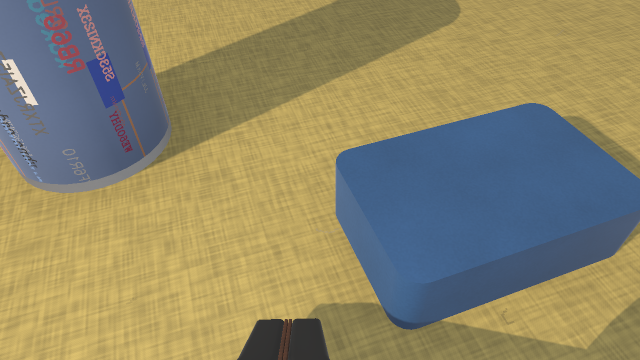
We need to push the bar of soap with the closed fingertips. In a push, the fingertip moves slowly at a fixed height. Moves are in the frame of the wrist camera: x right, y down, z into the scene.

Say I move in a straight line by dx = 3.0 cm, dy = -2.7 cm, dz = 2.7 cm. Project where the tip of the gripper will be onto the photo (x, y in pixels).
[383, 230]

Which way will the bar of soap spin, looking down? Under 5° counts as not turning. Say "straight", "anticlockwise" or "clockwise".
clockwise

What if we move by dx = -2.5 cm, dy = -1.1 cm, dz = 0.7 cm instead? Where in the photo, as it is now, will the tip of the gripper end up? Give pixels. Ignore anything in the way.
[207, 294]

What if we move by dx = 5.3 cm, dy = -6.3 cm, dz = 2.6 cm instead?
[451, 125]
